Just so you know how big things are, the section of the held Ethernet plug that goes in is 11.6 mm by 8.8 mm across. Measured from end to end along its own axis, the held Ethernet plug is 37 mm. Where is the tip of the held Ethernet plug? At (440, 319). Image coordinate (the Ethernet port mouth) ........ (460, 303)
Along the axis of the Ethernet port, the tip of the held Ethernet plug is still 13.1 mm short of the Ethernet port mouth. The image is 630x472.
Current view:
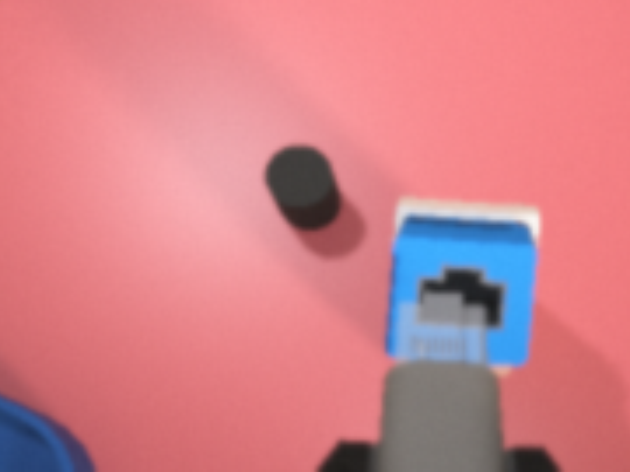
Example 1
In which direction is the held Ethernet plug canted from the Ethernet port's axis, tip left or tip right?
left
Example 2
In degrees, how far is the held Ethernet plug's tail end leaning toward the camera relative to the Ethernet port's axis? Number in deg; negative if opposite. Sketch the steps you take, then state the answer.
If it were straight, the held Ethernet plug would be seen about 19° from end-on
It's seen about 43° from end-on
Its tail end leans 43 - 19 = 24° away from the camera, so its tip points toward the camera
=> -24
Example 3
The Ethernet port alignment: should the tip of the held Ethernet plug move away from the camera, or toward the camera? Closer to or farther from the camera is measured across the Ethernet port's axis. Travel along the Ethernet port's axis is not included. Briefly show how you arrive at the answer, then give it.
Tip at (440, 319), Ethernet port at (460, 303)
Gap along the axis ≈ 13.1 mm
Pushed straight in, it lands at (444, 294)
Its miss has a component of 7.8 px toward the camera
Scale that way ≈ 5.77 px/mm
Offset = 7.8 / 5.77 = 1.4 mm
=> away
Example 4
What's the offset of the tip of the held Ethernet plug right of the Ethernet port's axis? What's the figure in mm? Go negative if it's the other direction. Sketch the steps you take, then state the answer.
Tip at (440, 319), Ethernet port at (460, 303)
Gap along the axis ≈ 13.1 mm
Pushed straight in, it lands at (444, 294)
Its miss has a component of 17.4 px left
Scale that way ≈ 6.61 px/mm
Offset = 17.4 / 6.61 = 2.6 mm
=> -2.6
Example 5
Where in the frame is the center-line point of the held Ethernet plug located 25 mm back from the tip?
(440, 447)
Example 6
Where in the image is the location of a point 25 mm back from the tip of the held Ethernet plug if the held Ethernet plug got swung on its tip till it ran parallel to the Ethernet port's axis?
(430, 383)
